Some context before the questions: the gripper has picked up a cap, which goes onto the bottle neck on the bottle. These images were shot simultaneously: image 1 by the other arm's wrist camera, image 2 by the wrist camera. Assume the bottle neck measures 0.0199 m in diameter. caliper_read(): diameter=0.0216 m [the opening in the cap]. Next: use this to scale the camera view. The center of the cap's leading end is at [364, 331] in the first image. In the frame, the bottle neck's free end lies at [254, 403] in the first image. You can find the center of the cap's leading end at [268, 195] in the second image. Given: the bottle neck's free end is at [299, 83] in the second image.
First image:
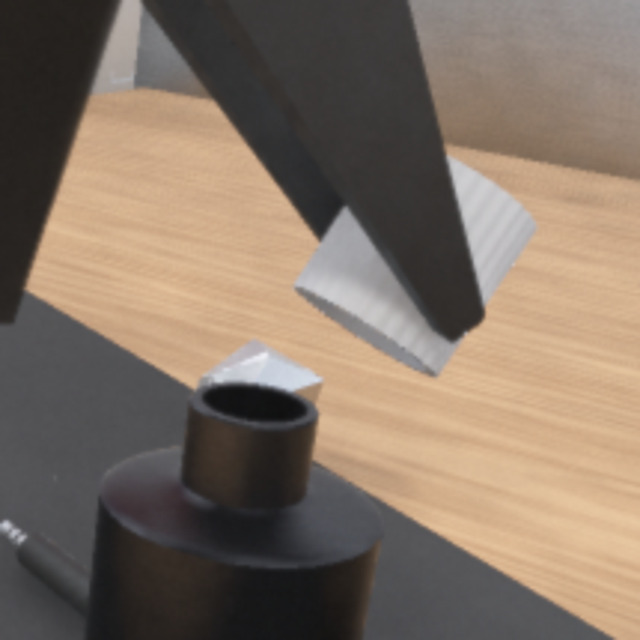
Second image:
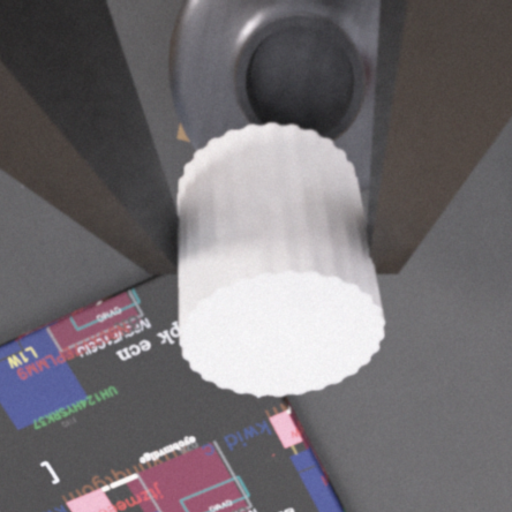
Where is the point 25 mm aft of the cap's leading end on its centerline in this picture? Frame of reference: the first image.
[458, 189]
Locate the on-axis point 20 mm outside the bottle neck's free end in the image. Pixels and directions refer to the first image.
[272, 276]
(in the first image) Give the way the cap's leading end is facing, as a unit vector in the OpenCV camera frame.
[-0.54, 0.84, 0.08]
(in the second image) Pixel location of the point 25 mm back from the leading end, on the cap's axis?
[283, 334]
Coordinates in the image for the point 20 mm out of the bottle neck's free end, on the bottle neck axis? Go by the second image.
[296, 97]
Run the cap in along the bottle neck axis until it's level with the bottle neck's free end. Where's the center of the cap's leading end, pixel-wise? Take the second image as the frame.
[273, 178]
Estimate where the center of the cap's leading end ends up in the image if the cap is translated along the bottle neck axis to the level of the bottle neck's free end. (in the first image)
[350, 411]
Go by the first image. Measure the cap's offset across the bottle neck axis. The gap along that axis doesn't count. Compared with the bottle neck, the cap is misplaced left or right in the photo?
Right
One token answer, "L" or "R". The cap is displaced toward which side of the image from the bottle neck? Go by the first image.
R
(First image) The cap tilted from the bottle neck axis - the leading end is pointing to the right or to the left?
Left
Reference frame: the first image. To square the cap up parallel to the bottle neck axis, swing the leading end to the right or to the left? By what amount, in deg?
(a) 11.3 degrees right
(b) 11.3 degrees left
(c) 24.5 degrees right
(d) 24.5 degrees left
c
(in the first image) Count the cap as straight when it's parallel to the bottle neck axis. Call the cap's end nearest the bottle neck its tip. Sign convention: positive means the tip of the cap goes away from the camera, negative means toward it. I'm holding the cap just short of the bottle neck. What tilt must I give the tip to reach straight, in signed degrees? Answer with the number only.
21.9
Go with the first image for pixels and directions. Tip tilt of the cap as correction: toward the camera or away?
As correction, the tip should be tilted 21.9° away from the camera.
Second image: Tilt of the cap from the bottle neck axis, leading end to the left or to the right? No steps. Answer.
Left
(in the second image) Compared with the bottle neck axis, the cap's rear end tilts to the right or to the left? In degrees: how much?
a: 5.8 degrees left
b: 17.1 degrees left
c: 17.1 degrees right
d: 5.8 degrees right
d
